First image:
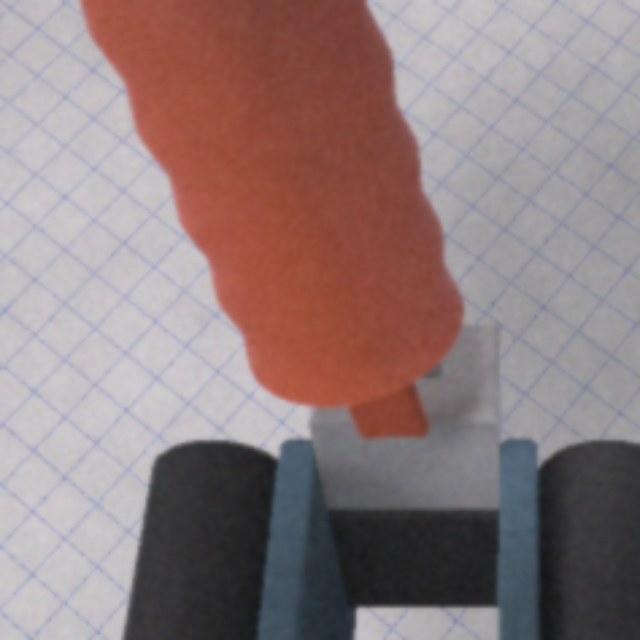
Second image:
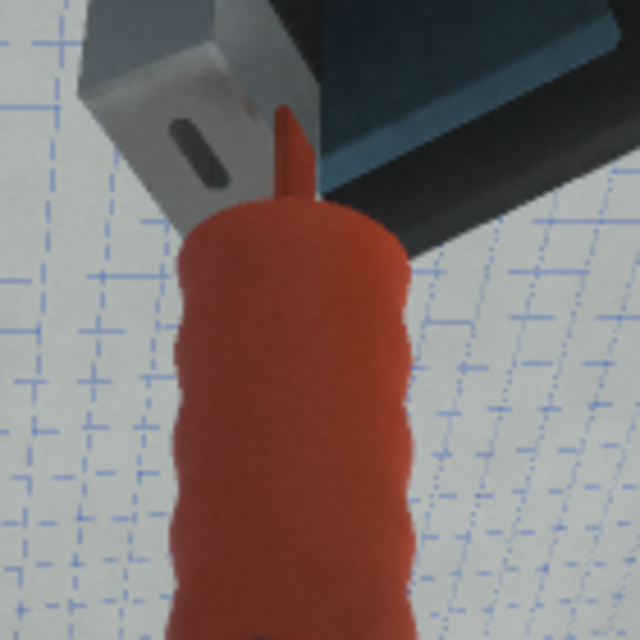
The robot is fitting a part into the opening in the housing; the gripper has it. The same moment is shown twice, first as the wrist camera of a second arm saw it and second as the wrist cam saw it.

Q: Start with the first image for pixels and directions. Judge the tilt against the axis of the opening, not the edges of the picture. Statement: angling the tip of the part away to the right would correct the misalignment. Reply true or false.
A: false
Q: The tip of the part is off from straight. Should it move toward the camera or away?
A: away
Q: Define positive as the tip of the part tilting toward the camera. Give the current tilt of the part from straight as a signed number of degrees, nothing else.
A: 5.2
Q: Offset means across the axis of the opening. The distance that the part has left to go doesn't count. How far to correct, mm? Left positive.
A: -1 mm
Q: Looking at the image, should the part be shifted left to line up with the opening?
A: No
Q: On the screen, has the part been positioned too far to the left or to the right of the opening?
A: It has been positioned too far to the left.
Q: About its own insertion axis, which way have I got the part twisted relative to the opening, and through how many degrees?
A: Clockwise, through 6.9 degrees.
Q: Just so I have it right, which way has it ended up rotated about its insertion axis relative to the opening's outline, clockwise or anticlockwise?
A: Clockwise
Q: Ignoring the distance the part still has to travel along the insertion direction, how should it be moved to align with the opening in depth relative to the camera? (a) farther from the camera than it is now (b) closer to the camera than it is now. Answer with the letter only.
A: a
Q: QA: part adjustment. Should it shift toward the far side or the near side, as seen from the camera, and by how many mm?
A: Far side, 5 mm
